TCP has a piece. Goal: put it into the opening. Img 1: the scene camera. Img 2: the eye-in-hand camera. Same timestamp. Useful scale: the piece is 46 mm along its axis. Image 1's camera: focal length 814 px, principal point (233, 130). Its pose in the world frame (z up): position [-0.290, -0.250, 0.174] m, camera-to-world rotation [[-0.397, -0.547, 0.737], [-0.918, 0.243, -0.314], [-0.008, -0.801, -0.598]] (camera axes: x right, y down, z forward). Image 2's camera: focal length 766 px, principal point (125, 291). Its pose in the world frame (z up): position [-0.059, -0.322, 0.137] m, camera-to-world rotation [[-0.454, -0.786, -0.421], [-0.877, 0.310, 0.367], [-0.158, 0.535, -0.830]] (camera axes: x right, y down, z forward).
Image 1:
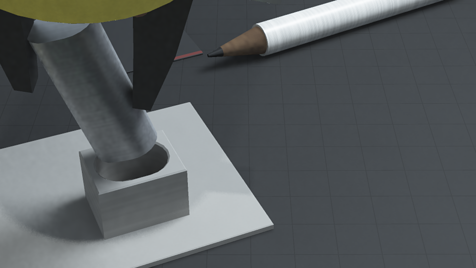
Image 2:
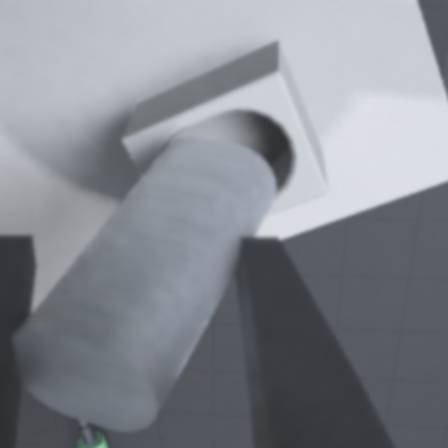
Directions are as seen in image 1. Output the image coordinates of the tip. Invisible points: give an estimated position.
(126, 143)

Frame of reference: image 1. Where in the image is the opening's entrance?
(131, 159)

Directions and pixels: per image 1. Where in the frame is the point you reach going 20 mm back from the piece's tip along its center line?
(99, 95)

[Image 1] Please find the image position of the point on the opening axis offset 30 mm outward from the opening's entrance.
(123, 75)

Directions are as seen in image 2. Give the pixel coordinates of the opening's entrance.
(224, 167)

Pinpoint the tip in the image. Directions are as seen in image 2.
(215, 180)

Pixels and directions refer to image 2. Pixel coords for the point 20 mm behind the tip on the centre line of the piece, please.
(166, 253)

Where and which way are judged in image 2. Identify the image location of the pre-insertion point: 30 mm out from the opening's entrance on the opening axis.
(213, 260)

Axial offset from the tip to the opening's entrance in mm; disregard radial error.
6 mm

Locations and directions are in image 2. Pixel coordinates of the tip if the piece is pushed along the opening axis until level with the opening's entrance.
(218, 165)

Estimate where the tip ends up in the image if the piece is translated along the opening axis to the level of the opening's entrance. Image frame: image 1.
(128, 159)

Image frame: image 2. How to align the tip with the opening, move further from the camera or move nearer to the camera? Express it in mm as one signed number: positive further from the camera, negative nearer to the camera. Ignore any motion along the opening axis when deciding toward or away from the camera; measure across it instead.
0

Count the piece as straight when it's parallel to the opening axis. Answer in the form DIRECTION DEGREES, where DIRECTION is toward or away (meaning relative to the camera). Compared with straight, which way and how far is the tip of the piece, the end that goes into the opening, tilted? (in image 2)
toward 9.3

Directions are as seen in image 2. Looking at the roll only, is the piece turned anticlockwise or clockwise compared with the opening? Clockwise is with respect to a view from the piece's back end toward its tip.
Clockwise

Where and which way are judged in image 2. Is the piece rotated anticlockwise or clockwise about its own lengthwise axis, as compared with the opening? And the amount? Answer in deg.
27.1° clockwise
